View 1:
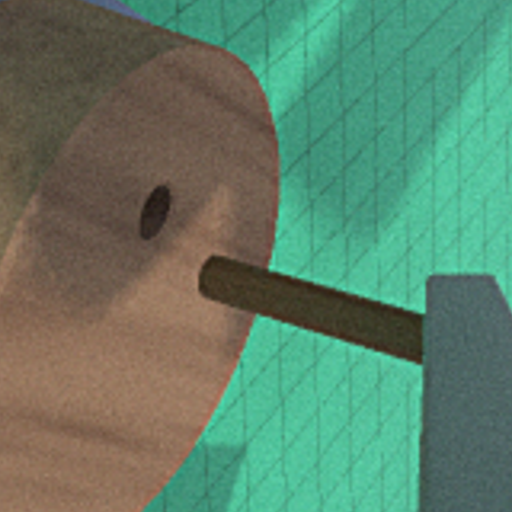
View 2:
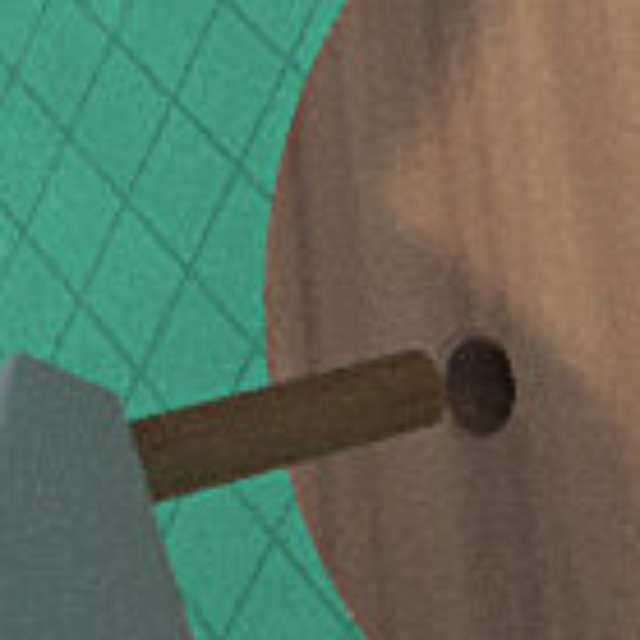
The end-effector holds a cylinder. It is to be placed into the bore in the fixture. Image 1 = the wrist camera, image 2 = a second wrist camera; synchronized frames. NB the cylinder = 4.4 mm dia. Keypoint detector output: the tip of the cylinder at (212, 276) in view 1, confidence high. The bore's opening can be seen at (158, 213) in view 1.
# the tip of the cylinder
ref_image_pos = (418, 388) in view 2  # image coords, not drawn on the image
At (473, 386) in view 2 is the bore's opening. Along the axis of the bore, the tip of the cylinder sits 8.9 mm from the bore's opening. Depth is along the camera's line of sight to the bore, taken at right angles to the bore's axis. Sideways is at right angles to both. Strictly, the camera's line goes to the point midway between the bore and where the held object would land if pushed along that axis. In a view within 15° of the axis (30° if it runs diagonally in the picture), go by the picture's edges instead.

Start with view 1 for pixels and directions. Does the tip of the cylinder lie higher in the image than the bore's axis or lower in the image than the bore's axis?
lower

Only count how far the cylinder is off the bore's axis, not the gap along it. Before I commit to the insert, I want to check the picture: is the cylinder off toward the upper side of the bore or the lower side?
It's off toward the lower side in the picture.
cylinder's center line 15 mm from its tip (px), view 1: (330, 312)
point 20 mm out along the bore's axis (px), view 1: (320, 280)
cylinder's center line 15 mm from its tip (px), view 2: (221, 441)
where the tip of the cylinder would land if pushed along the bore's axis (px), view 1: (142, 246)

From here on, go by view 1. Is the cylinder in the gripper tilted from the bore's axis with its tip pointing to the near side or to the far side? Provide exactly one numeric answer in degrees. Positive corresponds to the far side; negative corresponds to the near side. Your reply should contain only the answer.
+10
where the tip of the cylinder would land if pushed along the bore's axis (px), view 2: (520, 389)

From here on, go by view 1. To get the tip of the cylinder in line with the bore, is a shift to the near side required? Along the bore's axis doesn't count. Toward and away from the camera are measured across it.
no

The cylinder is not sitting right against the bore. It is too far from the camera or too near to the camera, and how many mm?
Too near to the camera, by 0.7 mm.
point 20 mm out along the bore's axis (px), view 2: (234, 382)

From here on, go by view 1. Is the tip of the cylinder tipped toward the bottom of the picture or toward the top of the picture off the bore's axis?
down

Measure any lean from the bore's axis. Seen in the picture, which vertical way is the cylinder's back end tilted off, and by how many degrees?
Up, 5°

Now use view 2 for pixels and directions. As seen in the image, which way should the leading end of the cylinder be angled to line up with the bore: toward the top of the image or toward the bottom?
bottom

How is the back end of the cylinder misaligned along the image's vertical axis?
Tilted down
